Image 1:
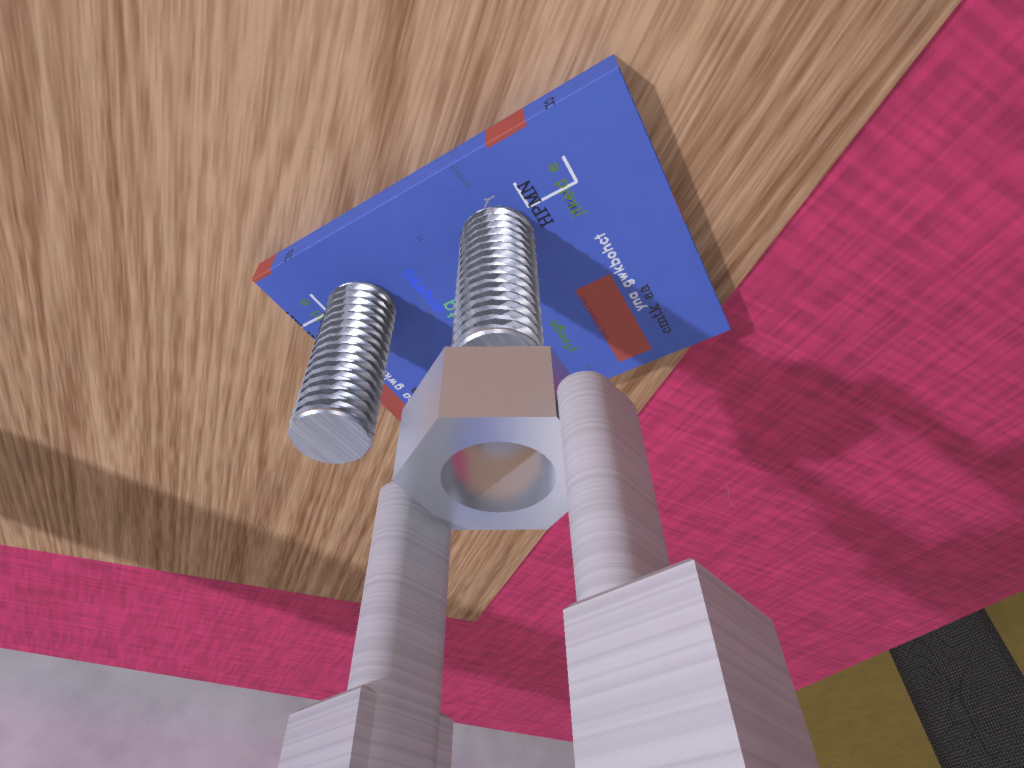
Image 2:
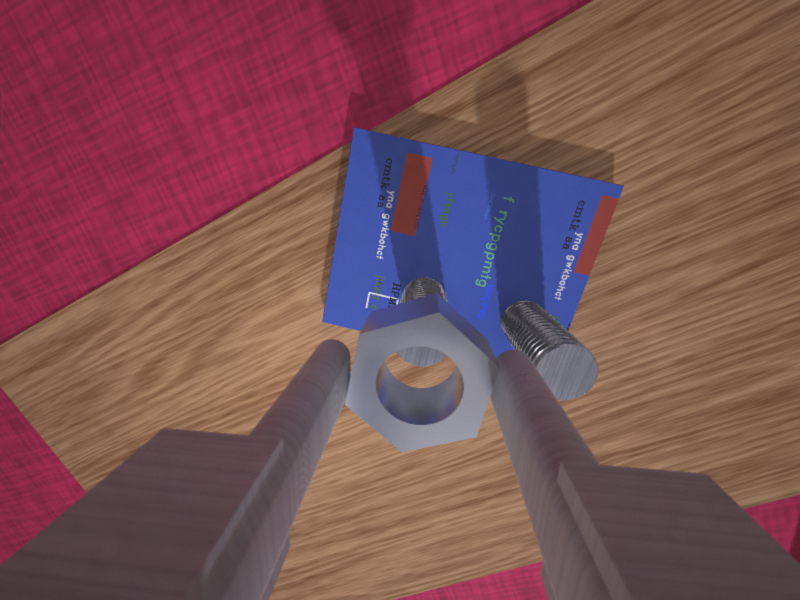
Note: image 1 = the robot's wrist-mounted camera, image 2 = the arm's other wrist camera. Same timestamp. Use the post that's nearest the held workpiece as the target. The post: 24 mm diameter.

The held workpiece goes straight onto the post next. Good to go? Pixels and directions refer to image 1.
Yes. It's lined up and straight, so guide it straight on.

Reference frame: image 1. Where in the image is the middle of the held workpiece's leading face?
(498, 407)

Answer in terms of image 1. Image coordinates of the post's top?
(497, 366)

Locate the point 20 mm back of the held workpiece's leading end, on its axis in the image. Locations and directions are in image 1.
(498, 477)

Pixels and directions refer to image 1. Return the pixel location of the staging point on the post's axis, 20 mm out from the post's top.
(498, 426)

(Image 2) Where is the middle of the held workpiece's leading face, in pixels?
(420, 355)

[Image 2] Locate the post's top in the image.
(422, 339)

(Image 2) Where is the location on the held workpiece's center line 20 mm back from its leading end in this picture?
(419, 386)

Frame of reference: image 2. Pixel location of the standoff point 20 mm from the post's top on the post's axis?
(420, 363)

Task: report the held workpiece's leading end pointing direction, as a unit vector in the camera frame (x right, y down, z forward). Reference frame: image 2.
[0.09, -0.26, 0.96]

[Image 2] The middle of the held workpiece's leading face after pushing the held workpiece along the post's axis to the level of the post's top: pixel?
(421, 339)

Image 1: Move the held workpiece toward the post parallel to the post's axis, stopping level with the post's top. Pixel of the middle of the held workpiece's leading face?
(498, 366)
